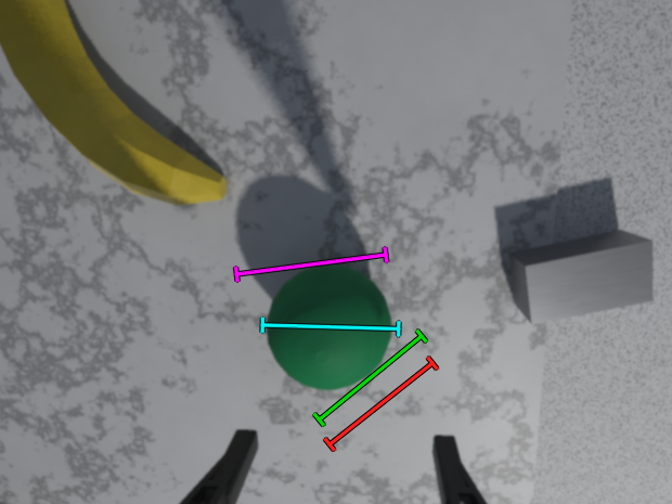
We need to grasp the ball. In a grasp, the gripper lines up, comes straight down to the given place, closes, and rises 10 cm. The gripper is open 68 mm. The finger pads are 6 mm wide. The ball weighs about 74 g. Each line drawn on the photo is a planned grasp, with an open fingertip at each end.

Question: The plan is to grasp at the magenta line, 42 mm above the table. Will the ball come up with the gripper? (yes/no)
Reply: no
